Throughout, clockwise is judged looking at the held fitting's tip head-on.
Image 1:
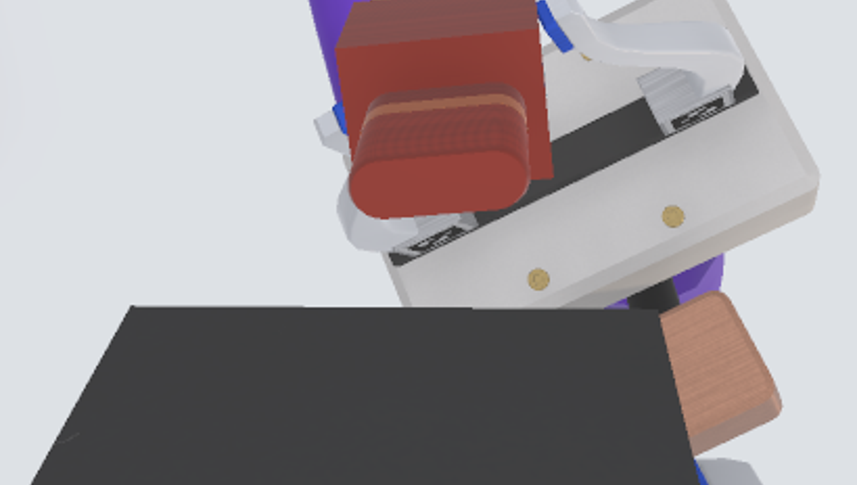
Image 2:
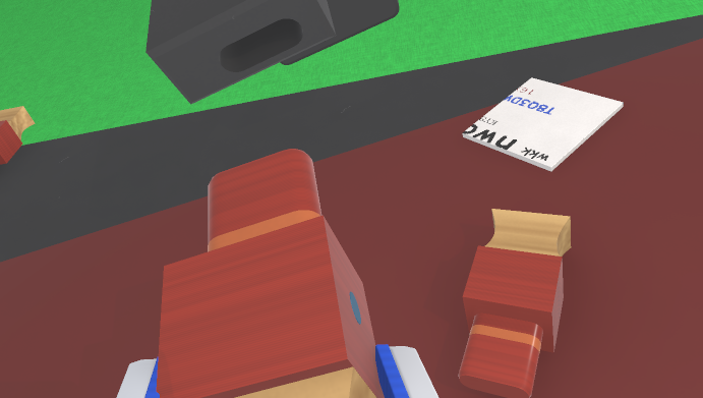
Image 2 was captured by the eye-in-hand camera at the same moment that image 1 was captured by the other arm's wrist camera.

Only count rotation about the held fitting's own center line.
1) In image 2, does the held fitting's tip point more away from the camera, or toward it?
Away

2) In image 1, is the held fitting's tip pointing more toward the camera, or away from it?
Toward

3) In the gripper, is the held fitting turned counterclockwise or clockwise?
Clockwise
